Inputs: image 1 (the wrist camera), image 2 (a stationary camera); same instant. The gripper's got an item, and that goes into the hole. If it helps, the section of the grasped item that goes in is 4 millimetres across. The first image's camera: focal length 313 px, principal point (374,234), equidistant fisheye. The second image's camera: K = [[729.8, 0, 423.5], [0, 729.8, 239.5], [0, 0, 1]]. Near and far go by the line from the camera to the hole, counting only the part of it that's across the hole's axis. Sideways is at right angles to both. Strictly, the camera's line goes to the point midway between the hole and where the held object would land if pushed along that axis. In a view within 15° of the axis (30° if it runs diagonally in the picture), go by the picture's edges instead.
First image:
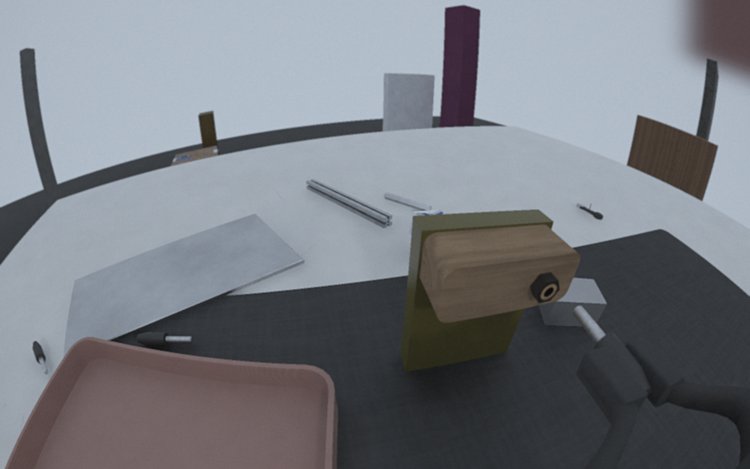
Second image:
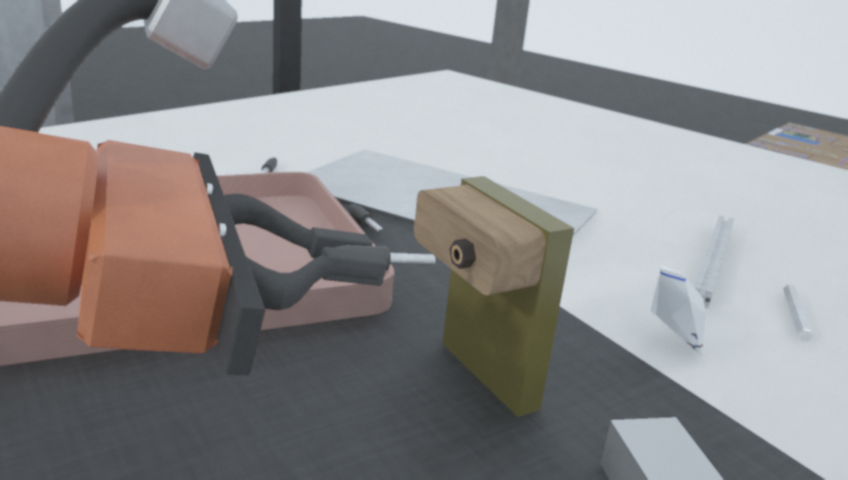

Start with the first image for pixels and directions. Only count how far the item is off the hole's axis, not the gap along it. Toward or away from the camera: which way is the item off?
Away from the camera
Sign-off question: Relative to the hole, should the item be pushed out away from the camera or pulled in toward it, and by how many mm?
In toward the camera, 1.9 mm
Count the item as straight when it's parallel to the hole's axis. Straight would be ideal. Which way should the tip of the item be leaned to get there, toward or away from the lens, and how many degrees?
Toward the lens, 11.5°
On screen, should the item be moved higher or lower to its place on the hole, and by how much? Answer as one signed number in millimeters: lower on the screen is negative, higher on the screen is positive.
-3.4 mm
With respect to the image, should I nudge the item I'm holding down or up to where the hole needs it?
down
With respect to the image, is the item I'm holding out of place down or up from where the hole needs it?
up
